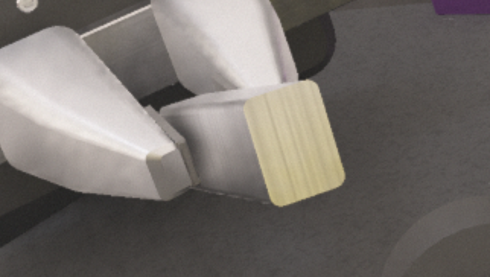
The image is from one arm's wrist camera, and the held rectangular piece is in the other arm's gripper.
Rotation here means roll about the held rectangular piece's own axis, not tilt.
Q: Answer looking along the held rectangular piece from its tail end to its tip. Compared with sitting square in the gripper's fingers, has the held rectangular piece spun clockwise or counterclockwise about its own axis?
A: counterclockwise
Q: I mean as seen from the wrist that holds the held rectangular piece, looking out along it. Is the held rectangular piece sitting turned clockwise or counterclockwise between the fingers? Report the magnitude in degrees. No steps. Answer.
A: counterclockwise, 8°
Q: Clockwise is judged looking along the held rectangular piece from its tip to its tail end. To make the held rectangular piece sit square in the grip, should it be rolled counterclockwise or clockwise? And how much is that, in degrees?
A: counterclockwise, 8°
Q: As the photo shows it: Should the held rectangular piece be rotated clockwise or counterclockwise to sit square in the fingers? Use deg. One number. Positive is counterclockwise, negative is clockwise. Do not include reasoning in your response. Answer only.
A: 8
